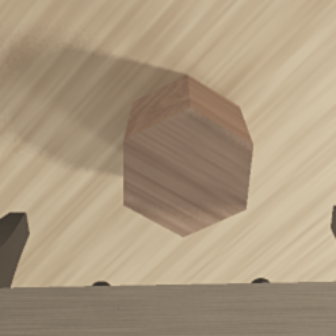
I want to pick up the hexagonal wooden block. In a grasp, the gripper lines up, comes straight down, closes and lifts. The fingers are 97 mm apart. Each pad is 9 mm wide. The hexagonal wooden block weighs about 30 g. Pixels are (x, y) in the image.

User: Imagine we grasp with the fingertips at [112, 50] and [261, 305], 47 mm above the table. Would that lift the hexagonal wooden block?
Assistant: No
